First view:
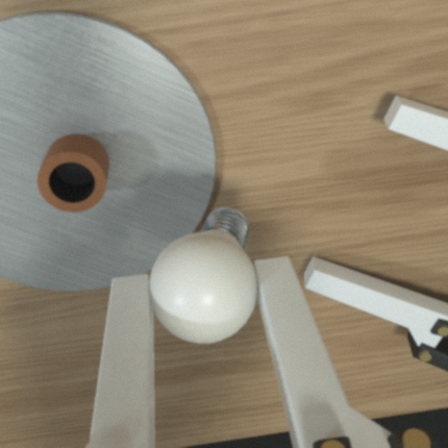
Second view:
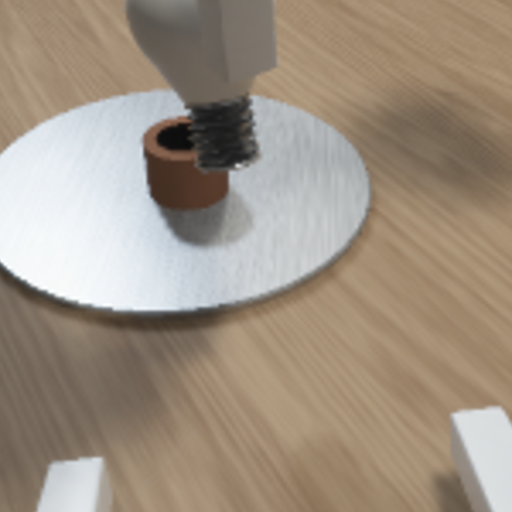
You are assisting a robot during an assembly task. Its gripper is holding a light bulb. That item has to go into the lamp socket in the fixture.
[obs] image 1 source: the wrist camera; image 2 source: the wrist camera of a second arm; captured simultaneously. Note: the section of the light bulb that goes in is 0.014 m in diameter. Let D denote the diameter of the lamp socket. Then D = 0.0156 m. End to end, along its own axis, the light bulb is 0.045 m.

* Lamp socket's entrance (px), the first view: (71, 182)
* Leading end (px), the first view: (228, 225)
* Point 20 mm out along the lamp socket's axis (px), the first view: (63, 212)
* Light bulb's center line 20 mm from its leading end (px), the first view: (213, 262)
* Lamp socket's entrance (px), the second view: (184, 137)
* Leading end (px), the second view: (229, 163)
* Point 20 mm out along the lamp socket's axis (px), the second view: (178, 68)
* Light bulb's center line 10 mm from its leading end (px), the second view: (220, 115)
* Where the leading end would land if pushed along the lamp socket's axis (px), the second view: (233, 249)
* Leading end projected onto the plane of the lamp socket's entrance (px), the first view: (220, 191)
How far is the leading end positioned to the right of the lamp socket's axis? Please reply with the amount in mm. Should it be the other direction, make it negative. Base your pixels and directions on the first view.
51
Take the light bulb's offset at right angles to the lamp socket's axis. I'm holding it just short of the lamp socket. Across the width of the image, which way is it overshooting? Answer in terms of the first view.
To the right.
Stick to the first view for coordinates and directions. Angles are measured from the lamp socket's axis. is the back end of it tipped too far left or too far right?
left
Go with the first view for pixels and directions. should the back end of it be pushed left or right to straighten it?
right
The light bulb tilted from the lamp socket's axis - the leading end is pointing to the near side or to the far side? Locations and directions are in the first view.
Near side
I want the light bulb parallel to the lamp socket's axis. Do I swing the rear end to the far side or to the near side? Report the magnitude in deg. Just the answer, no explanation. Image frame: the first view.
2.8° to the near side
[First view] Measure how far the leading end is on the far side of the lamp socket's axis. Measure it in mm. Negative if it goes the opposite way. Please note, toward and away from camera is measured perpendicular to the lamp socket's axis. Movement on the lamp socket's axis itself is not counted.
2
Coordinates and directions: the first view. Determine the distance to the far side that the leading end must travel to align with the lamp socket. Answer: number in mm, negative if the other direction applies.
-2
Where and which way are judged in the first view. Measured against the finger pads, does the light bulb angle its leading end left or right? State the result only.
Right
